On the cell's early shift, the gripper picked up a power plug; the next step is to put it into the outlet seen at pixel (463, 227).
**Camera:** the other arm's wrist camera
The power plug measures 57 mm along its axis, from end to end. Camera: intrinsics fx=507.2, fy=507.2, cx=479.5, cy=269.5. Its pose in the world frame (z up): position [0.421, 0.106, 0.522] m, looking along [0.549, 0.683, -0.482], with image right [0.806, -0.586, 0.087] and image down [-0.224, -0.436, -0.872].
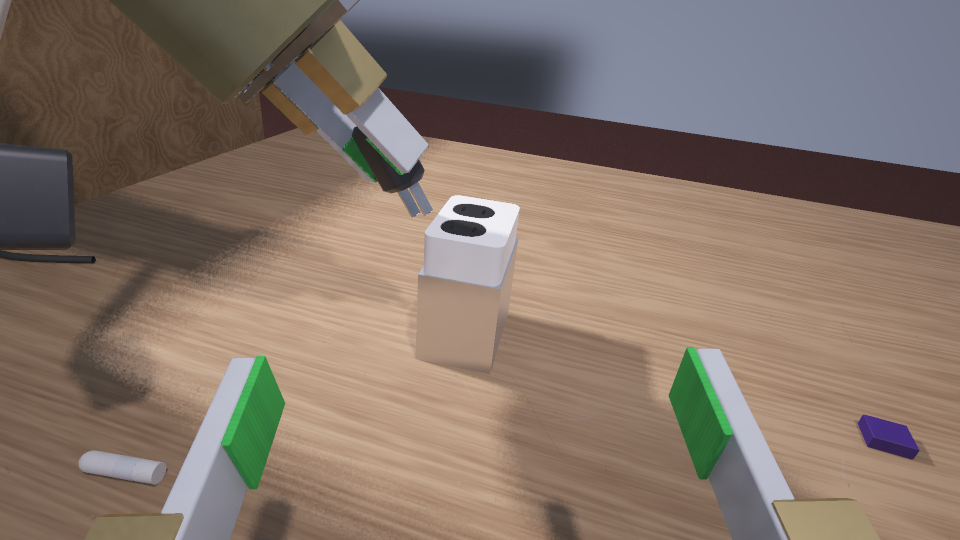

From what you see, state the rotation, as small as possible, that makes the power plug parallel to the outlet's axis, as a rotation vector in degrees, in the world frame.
[22, 22, 0]
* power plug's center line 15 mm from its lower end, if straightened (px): (423, 189)
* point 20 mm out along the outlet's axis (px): (466, 194)
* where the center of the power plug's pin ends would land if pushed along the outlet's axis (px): (422, 222)

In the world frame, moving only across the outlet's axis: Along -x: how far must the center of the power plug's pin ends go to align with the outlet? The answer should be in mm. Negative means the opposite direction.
-18
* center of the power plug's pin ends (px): (422, 214)

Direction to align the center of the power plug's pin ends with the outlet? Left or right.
right

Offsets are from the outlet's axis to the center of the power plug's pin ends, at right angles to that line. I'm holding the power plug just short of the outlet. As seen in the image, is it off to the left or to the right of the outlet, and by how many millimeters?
To the left, 23 mm

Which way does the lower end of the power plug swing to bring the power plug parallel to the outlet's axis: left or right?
left

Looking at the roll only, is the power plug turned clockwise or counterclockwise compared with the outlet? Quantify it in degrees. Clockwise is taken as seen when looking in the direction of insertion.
32 degrees clockwise

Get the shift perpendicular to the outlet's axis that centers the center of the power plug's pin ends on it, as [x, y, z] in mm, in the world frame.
[17.5, -16.0, 0.0]
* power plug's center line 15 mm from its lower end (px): (409, 190)

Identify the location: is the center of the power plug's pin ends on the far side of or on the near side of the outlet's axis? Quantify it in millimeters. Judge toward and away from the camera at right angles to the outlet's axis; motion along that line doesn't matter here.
4 mm to the far side

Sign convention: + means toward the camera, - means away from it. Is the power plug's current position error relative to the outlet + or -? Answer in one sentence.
The error is -.

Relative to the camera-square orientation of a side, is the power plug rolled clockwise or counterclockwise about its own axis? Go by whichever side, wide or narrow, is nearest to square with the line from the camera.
counterclockwise
